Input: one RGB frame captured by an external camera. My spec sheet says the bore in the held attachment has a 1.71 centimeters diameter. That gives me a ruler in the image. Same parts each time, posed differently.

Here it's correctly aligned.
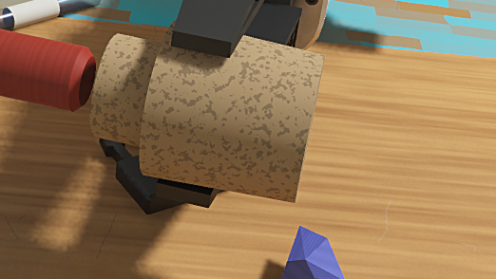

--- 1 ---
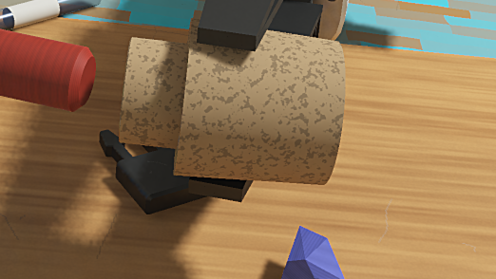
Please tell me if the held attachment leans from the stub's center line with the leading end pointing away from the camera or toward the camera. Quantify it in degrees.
Toward, 10°
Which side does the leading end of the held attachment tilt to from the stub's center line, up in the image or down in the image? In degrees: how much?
Down, 6°
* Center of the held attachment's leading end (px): [125, 89]
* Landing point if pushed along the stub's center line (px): [87, 81]
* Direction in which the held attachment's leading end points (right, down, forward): [-0.99, -0.11, -0.01]
